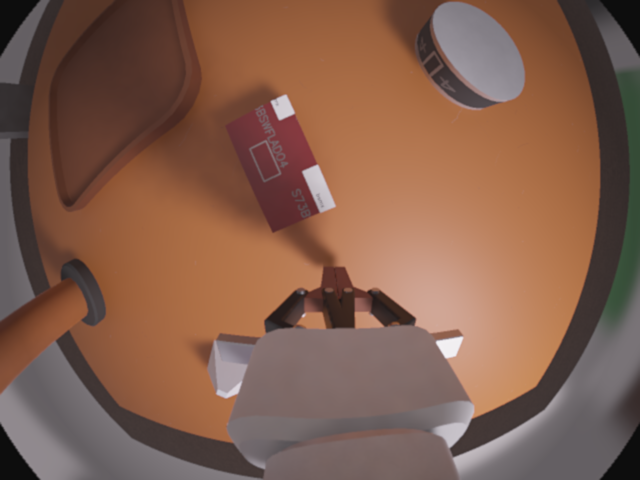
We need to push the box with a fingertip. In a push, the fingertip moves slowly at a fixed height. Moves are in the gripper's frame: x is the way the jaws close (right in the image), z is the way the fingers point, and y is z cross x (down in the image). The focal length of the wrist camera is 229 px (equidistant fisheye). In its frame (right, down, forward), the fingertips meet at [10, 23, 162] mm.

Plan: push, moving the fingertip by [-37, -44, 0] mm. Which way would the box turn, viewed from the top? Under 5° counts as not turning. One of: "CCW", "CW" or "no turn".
CW
